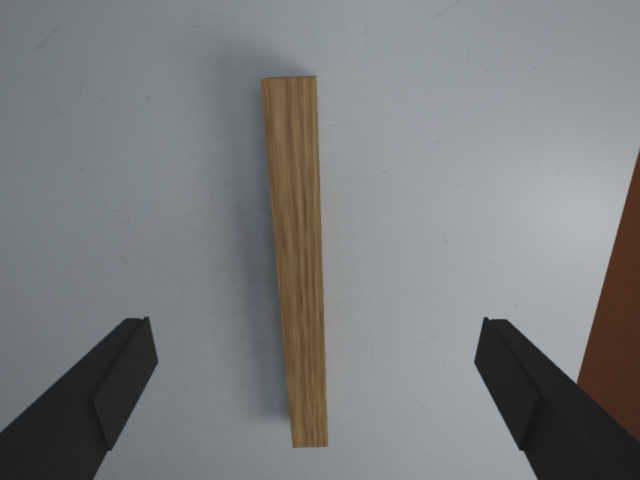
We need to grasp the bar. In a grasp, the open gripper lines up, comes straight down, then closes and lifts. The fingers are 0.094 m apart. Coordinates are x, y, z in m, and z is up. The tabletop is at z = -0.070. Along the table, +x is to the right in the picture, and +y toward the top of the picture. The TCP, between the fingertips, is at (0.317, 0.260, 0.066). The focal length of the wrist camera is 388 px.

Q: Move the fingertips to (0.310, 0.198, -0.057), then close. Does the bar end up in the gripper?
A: Yes
